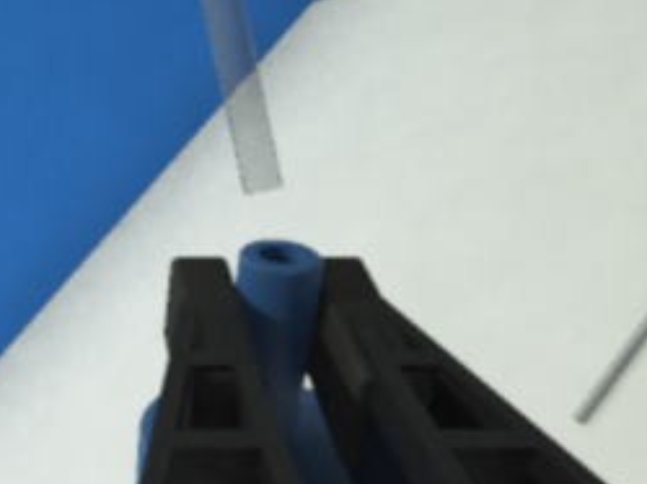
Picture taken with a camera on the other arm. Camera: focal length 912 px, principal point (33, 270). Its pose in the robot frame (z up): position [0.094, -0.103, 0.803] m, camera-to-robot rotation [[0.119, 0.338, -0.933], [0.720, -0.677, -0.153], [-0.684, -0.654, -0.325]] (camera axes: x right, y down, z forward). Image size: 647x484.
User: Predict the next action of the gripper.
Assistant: Tilt the grasped tube's back end 19 degrees to the right and 22 degrees toward the viewer, pivoting on its tip. Shift the grasped tube 3.6 mm to the right and 2.4 mm away from the viewer. Then push it straight in.

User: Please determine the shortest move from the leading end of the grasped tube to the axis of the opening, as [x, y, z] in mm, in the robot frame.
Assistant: [-0.8, 3.1, -2.8]

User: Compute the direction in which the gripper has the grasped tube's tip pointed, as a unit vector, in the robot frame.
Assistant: [0.36, -0.51, -0.78]

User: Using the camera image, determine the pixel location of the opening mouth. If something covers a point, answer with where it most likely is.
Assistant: (280, 254)

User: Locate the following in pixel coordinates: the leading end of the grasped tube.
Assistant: (264, 191)

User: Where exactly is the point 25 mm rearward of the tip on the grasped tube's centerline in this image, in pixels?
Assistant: (228, 26)

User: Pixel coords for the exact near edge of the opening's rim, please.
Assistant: (279, 263)

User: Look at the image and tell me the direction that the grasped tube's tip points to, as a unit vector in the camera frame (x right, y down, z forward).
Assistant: [0.21, 0.98, -0.01]

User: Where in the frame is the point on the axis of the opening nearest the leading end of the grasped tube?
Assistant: (289, 188)

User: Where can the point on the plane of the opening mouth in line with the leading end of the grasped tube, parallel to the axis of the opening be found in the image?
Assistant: (256, 258)
